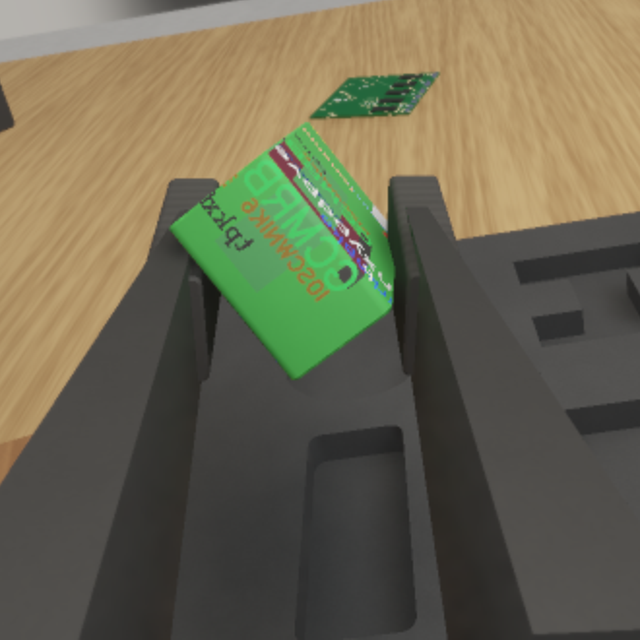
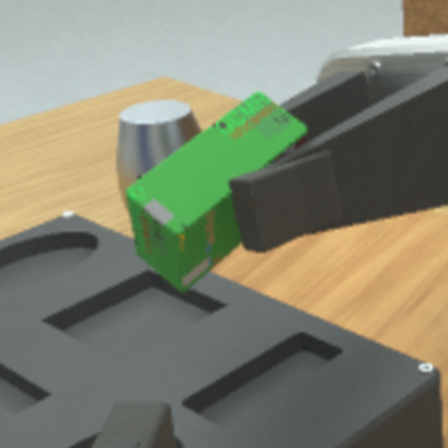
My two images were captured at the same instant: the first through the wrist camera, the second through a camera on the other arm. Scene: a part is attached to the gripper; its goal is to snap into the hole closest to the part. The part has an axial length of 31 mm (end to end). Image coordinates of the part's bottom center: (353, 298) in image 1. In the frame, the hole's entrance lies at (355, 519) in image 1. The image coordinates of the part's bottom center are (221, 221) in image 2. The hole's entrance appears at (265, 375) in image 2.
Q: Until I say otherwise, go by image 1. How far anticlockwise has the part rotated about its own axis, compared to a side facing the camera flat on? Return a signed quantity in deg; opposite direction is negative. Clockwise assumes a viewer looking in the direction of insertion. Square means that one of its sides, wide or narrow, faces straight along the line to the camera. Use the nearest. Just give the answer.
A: -13
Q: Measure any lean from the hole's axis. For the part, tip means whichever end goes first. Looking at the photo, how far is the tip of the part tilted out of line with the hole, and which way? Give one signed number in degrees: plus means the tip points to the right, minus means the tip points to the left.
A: 26°
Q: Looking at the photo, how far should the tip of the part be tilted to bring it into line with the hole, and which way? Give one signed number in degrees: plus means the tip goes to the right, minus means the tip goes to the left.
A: -26°
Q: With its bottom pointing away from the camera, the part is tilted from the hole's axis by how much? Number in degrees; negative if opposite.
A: -20
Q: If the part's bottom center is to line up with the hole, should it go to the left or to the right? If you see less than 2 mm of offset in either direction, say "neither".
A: Left
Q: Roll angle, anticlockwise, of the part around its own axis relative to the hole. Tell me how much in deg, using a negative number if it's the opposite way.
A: 3
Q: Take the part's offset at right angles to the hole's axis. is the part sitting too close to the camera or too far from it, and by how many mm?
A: too close to the camera, 2 mm
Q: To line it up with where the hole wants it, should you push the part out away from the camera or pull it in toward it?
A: Push out
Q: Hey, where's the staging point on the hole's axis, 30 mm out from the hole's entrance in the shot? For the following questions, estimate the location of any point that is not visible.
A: (328, 405)
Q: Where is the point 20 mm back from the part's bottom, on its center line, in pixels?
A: (285, 212)
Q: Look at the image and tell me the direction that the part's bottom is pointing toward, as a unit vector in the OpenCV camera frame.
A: [0.62, 0.78, 0.08]
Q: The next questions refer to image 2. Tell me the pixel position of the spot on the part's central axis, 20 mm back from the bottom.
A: (220, 182)
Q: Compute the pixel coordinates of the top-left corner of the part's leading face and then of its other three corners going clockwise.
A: (135, 253), (256, 156), (301, 192), (183, 292)
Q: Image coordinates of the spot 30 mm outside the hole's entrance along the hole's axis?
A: (251, 297)
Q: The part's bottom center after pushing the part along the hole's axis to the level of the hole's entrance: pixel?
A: (247, 366)
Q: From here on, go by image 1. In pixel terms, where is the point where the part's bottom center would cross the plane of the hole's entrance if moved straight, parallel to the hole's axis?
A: (398, 515)
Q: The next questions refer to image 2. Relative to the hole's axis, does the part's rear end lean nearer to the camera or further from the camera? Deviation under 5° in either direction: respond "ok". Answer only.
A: Nearer
